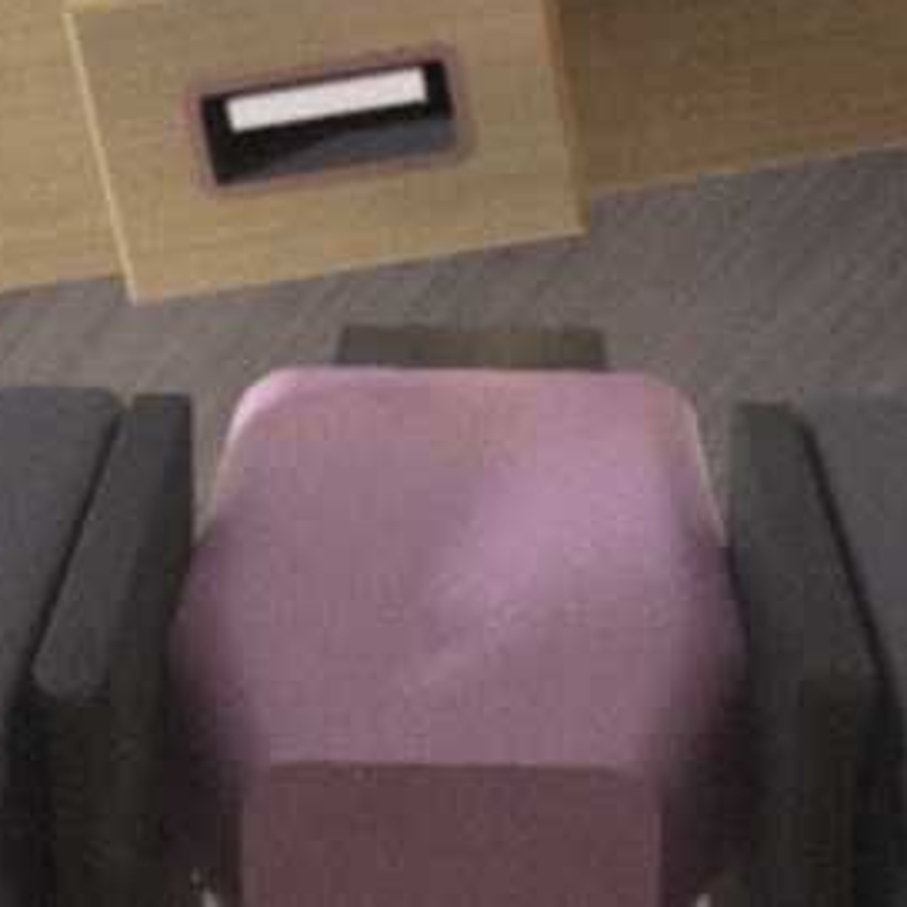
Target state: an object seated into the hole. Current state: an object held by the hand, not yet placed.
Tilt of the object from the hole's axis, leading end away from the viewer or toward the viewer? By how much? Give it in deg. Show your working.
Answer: If it were straight, the object would be seen about 25° from end-on
It's seen about 22° from end-on
Its back end leans 25 - 22 = 3° toward the viewer, so its leading end points away from the viewer
So: Away, 3°
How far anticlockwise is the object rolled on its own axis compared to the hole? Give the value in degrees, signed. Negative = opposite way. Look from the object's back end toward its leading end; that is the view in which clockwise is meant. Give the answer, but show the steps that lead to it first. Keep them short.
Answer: Across its leading end, its midline runs from [336, 369] to [603, 373]
Matched to the hole, that would run from [338, 392] to [601, 350]
So it's rolled about 11° clockwise
So: -11
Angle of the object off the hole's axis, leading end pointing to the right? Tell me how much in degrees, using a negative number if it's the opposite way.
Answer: 1
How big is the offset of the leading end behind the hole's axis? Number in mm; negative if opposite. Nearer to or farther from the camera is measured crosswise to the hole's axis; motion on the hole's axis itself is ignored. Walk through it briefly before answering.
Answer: Leading end at [469, 371], hole at [328, 122]
Gap along the axis ≈ 11.6 mm
Pushed straight in, it lands at [471, 271]
Its miss has a component of 133.8 px away from the viewer
Scale that way ≈ 18.88 px/mm
Offset = 133.8 / 18.88 = 7.1 mm
So: 7.1
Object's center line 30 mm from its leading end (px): [455, 731]
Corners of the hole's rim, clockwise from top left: [195, 96], [443, 55], [461, 148], [215, 188]
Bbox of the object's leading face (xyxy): [336, 321, 604, 420]
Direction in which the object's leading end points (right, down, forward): [0.01, -0.21, 0.98]
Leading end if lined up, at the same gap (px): [310, 207]
